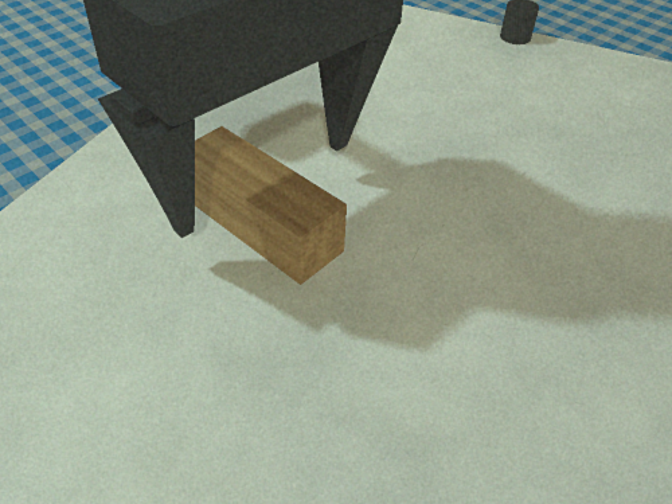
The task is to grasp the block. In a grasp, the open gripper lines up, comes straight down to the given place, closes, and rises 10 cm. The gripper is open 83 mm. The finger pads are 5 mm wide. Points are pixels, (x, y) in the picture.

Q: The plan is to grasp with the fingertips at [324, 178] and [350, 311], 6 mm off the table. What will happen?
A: It slips out as the fingers close.
